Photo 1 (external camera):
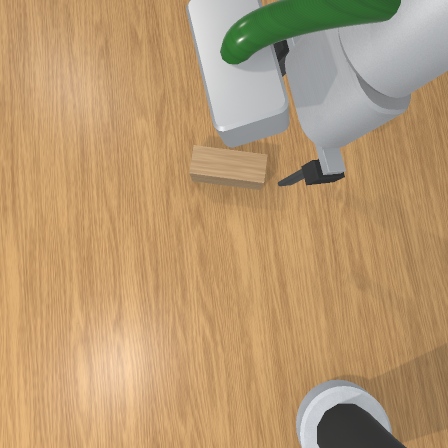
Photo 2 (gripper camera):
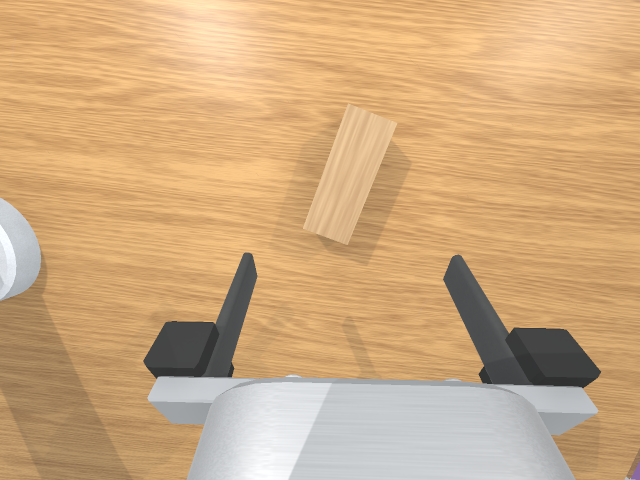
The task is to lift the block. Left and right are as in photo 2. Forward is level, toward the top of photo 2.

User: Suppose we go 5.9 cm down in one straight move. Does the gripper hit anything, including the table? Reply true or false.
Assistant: false
